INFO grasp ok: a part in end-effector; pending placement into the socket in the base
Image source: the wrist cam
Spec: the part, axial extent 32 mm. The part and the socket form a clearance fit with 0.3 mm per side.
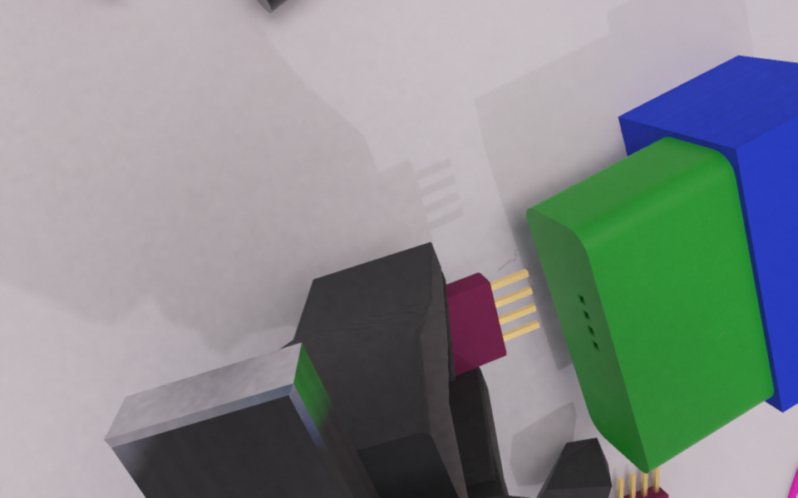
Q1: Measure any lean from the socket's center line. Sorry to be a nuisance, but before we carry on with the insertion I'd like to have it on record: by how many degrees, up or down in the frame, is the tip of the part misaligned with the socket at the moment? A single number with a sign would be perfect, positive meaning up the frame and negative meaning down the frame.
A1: -7°
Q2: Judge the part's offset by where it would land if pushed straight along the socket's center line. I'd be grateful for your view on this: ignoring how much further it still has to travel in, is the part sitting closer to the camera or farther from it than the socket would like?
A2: closer
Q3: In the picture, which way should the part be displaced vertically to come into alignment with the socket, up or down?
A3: Down
